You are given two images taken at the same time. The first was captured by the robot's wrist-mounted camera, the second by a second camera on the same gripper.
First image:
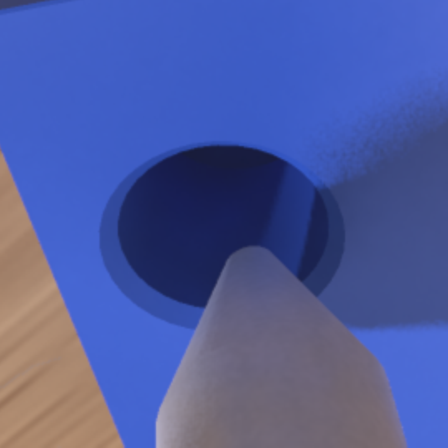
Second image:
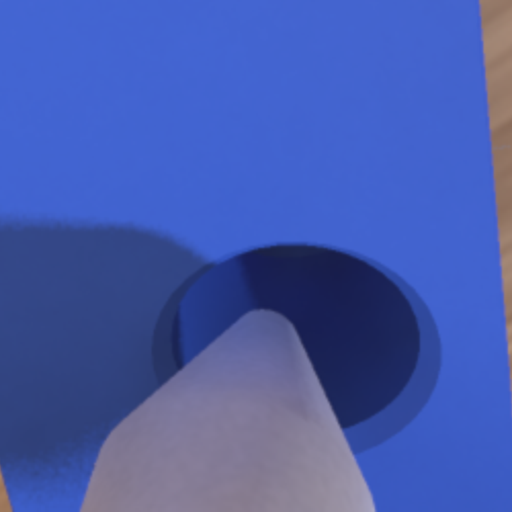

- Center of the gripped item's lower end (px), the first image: [250, 265]
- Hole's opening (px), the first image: [223, 241]
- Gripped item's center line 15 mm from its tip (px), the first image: [271, 390]
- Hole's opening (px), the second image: [295, 357]
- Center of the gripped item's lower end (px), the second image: [266, 334]
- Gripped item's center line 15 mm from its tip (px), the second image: [237, 478]
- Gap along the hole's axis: 0.5 mm
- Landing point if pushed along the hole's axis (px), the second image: [266, 329]
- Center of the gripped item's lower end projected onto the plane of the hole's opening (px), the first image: [250, 261]
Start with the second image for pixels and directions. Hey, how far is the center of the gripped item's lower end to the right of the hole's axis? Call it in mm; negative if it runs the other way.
-2.3
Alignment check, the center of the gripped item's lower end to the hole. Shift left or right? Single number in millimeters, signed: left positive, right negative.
-2.3
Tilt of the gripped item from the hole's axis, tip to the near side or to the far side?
Far side
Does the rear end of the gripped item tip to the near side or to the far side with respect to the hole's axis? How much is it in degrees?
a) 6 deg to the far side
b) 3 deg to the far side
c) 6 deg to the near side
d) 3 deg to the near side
d
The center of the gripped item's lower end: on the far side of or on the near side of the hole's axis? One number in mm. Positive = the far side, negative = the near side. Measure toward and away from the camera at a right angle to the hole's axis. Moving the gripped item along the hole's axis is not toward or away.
-2.9
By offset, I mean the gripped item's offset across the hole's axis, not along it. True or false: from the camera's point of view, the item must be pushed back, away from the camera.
True
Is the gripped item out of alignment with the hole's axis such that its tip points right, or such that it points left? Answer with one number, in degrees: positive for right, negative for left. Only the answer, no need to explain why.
8
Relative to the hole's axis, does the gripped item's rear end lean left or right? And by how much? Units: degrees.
Left, 8 deg
